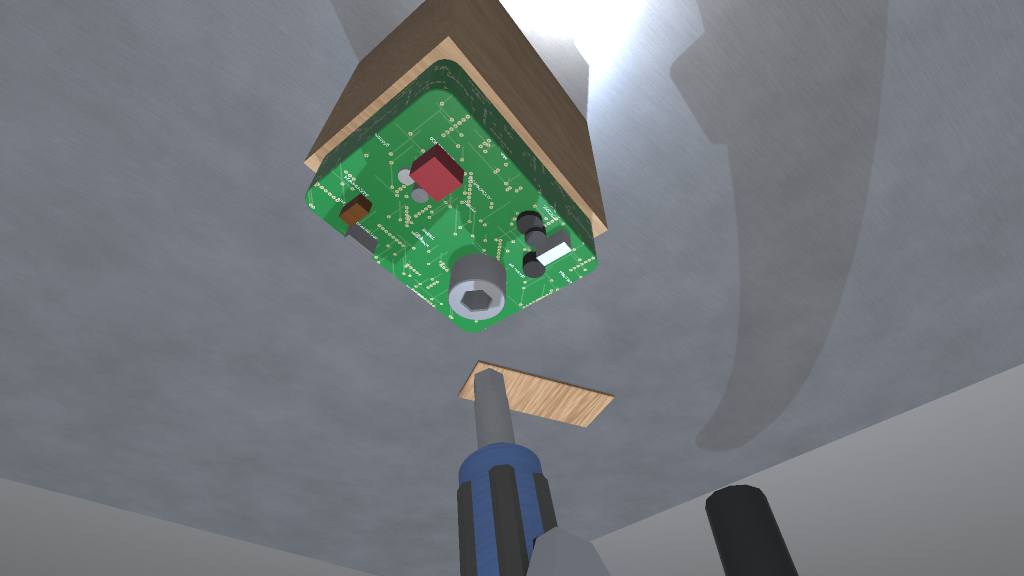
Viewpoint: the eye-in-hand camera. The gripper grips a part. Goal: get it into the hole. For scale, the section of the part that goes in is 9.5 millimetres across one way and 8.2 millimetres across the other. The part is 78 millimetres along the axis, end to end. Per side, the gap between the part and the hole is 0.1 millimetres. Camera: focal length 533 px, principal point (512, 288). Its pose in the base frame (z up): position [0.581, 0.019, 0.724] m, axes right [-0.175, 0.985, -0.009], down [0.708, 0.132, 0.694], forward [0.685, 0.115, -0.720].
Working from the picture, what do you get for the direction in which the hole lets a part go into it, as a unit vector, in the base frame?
[0.00, 0.00, -1.00]

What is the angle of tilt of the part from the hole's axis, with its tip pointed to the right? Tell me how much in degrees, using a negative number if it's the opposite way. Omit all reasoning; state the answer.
-7

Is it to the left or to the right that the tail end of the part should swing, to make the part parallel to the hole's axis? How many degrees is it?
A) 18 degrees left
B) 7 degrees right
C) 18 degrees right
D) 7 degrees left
D

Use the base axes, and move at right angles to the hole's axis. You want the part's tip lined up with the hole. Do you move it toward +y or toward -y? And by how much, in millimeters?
-y, 5.6 mm

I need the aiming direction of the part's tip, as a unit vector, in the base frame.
[0.24, -0.09, -0.97]

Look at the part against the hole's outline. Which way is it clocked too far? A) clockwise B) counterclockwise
B

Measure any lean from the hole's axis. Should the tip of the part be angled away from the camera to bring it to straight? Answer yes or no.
no

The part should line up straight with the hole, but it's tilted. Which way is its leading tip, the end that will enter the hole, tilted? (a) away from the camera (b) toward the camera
a

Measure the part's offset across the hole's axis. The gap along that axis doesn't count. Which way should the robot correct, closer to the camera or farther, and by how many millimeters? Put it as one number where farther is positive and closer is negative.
-7.0 mm

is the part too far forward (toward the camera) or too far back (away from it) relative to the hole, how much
too far back, 7.0 mm
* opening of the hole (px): (476, 301)
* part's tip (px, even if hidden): (488, 379)
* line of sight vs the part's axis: 41 degrees
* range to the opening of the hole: 16.9 cm
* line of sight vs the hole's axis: 46 degrees
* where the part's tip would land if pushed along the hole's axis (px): (491, 317)
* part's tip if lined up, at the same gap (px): (471, 363)
